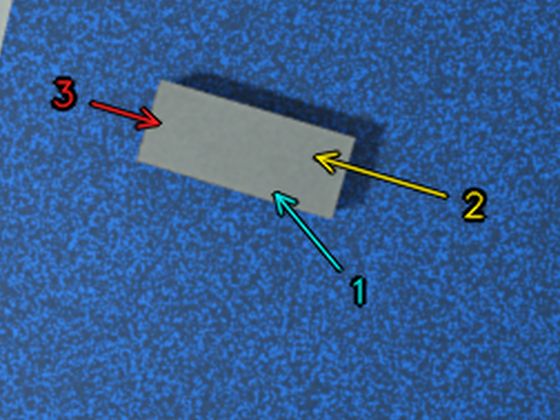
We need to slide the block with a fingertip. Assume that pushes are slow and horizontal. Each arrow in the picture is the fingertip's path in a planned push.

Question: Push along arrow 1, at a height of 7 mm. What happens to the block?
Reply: It slides, and turns counterclockwise by about 10° (seen from above).
